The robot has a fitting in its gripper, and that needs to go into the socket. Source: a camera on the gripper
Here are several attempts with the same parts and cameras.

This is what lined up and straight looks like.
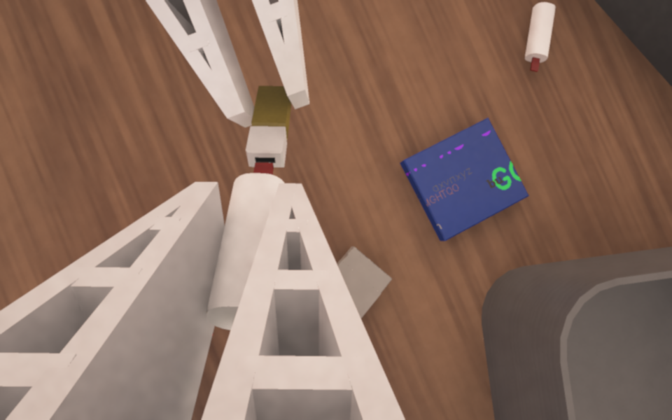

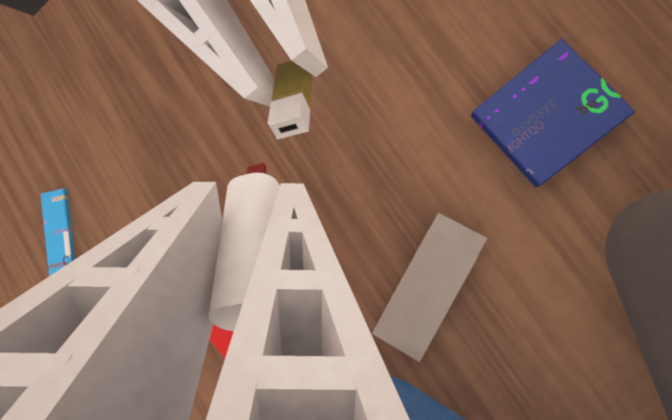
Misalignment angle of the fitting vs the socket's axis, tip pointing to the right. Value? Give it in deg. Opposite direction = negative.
-3

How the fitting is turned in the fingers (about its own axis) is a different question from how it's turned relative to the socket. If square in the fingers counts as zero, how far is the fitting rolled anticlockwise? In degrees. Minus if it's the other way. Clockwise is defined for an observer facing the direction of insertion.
+16

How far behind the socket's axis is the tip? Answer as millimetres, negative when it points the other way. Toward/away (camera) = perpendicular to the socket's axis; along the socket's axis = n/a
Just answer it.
+4.0

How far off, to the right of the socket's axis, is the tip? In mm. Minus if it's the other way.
-5.4
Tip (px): (257, 166)
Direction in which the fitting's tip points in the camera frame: [-0.06, -0.77, 0.64]

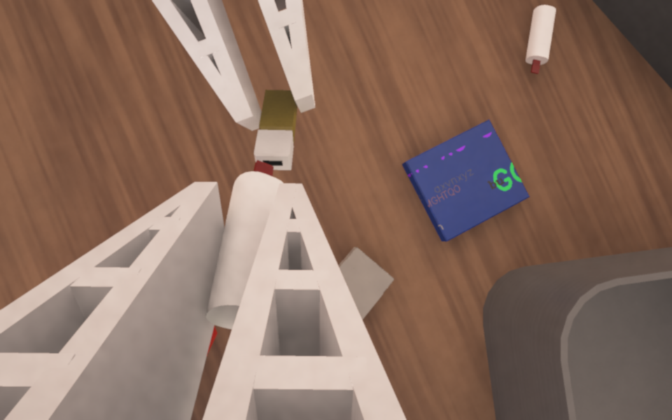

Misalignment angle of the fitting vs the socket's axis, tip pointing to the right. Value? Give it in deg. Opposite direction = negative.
0

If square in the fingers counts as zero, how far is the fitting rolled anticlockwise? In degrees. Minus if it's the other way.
-30

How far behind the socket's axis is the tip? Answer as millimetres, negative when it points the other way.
-1.5

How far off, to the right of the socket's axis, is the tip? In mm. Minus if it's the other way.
-1.7
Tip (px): (264, 164)
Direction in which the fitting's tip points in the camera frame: [0.00, -0.78, 0.62]

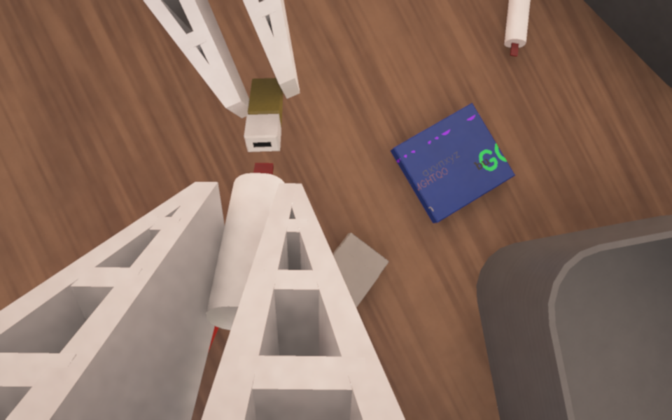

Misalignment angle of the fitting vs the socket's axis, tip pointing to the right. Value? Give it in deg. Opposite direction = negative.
+3

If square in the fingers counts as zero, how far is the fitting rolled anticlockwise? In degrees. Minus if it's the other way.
0

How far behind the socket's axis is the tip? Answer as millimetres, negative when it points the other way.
-4.1

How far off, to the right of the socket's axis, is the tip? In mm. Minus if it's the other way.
+0.9
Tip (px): (264, 164)
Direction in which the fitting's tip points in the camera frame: [0.00, -0.78, 0.62]

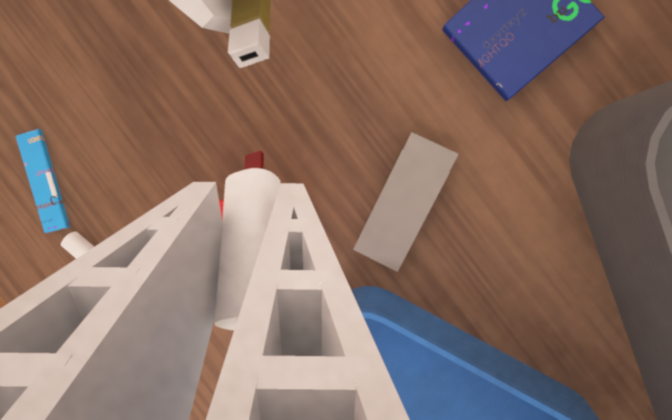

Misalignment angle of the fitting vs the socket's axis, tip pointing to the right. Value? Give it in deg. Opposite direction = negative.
0

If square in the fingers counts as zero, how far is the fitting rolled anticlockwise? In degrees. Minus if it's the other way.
+25

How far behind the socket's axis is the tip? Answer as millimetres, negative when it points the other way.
+3.3

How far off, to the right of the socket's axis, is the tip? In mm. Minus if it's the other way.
+2.2
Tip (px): (254, 154)
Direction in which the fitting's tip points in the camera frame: [-0.06, -0.88, 0.47]
